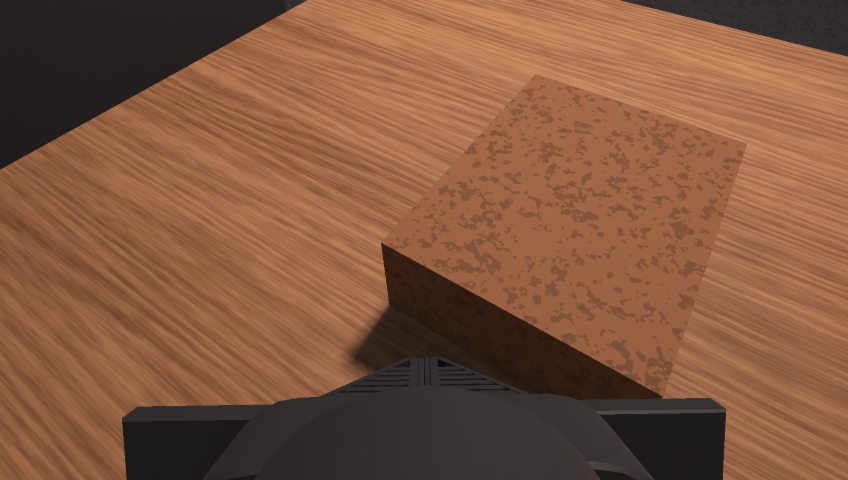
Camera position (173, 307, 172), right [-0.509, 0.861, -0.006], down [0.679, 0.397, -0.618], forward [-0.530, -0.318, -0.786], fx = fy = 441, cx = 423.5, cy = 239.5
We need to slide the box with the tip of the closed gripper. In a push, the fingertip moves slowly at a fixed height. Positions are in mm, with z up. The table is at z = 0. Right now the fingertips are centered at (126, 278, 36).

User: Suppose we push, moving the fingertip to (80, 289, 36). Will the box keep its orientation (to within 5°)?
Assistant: Yes
